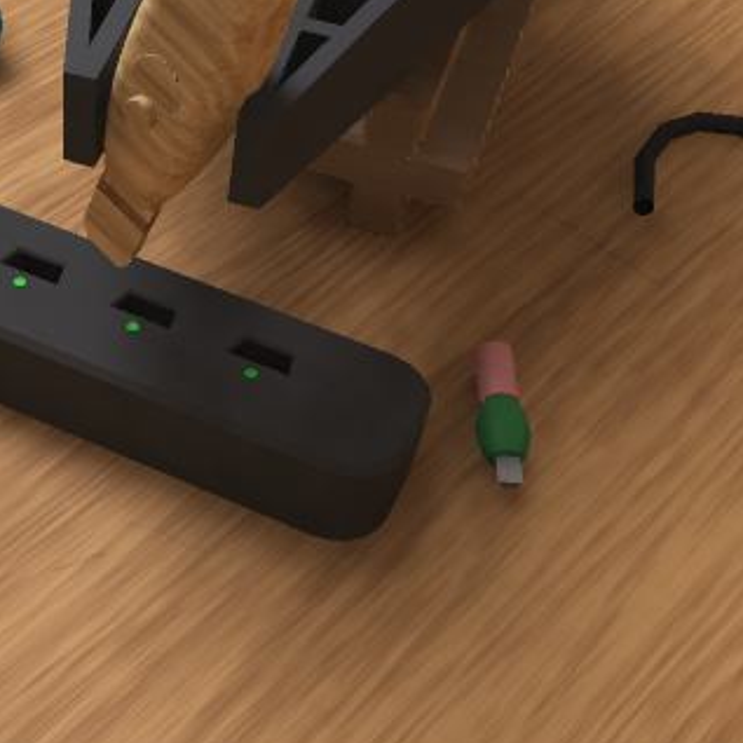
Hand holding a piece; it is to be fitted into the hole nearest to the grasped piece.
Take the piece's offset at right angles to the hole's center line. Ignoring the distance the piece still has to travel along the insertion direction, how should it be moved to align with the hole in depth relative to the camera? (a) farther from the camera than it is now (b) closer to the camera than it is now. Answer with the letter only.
a

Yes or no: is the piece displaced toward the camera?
Yes

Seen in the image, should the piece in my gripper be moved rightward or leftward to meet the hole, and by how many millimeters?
Rightward, 6.9 mm

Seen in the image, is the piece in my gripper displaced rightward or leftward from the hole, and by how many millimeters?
Leftward, 6.9 mm

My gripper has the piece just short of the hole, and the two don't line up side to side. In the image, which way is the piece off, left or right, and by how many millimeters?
Left, 6.9 mm

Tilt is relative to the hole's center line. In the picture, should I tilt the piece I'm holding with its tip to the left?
No

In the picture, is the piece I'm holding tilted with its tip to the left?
Yes

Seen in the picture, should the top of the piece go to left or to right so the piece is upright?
left

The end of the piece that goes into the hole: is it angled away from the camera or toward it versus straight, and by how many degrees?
Away from the camera, 8.0°

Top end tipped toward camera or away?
toward

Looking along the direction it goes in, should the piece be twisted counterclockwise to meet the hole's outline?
Yes.

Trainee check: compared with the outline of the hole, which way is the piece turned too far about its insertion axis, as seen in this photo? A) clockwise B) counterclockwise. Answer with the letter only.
A
